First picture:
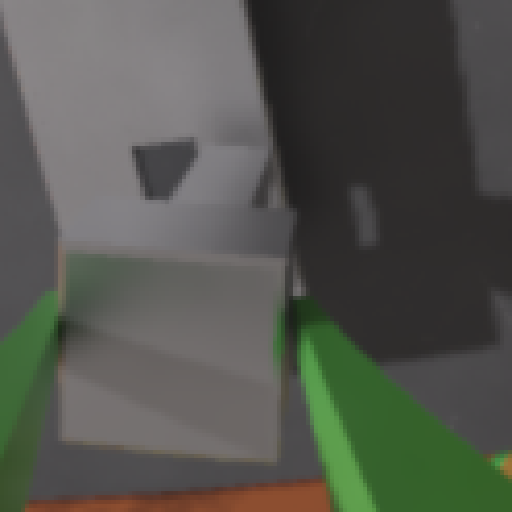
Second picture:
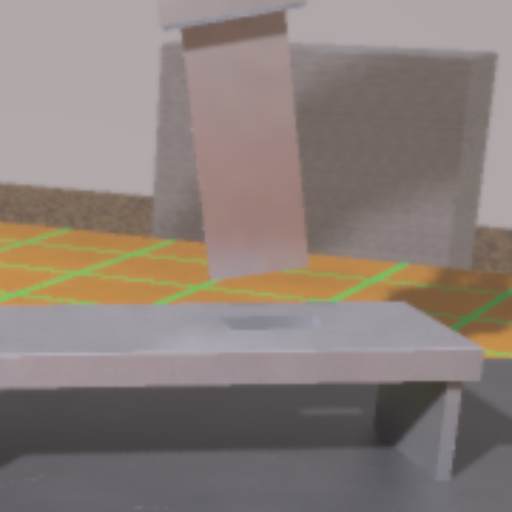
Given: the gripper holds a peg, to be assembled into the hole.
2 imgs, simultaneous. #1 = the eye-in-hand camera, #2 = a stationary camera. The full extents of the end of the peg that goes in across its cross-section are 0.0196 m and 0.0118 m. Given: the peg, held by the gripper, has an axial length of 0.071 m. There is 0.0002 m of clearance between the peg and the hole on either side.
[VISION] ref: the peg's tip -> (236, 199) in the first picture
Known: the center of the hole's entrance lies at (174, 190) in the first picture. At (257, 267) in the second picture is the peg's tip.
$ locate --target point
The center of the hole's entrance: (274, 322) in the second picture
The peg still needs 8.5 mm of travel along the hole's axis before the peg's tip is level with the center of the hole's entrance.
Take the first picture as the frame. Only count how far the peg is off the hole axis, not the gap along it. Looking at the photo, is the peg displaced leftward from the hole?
No

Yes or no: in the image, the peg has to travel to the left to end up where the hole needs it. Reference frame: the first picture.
Yes

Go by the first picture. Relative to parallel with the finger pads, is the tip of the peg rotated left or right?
right

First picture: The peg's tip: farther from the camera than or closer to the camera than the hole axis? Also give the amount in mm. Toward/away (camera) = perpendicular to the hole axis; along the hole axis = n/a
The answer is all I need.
6 mm closer

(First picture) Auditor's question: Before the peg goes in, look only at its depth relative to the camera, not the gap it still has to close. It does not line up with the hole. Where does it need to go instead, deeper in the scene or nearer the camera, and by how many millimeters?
Deeper in the scene, 6 mm

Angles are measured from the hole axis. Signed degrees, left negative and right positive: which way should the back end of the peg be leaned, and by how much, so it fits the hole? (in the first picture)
+4°

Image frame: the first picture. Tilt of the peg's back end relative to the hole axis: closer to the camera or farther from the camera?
closer

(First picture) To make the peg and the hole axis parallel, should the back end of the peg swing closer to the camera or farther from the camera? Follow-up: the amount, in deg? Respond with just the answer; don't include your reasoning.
10° farther

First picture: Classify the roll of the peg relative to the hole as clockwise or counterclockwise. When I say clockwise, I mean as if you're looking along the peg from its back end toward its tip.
clockwise

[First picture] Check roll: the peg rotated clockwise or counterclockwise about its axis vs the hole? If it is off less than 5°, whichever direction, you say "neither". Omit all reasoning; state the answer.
clockwise
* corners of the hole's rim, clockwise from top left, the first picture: (131, 146), (194, 137), (216, 233), (154, 241)
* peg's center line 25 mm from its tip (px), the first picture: (217, 242)
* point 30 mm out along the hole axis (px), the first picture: (149, 270)
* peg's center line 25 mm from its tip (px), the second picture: (244, 141)
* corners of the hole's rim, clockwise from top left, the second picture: (217, 316), (313, 315), (332, 328), (232, 329)
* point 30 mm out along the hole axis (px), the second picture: (286, 165)
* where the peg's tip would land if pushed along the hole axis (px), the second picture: (254, 309)
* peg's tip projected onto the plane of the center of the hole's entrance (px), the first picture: (240, 179)

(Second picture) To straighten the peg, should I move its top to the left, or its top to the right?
Top to the right

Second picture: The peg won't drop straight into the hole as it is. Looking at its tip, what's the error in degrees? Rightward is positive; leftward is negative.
+10°
